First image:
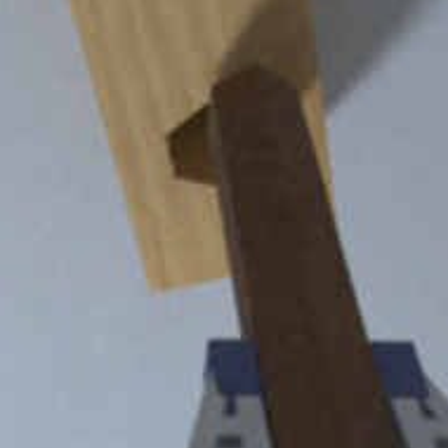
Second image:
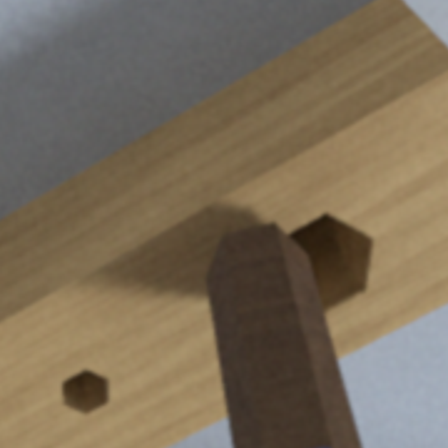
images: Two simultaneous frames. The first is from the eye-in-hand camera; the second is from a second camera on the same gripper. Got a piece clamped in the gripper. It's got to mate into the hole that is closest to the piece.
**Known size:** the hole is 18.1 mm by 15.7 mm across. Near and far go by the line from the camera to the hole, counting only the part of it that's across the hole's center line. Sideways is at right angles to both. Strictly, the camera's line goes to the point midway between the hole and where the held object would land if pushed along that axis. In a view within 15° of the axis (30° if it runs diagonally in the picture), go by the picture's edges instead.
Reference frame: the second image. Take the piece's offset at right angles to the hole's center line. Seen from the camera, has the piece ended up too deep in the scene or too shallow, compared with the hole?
Too shallow
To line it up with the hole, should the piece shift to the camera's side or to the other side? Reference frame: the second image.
the other side
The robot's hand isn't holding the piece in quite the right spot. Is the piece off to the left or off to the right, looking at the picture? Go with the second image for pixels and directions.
It's off to the left.
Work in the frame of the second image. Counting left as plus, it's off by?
8.8 mm
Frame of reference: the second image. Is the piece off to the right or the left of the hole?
It's off to the left.
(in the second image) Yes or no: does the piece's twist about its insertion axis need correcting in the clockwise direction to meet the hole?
No
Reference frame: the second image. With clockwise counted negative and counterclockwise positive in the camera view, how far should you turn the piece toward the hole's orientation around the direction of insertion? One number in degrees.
+15°
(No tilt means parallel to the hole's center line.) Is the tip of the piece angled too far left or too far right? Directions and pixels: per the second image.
Too far right
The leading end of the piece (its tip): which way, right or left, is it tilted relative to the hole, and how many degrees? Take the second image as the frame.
Right, 5°
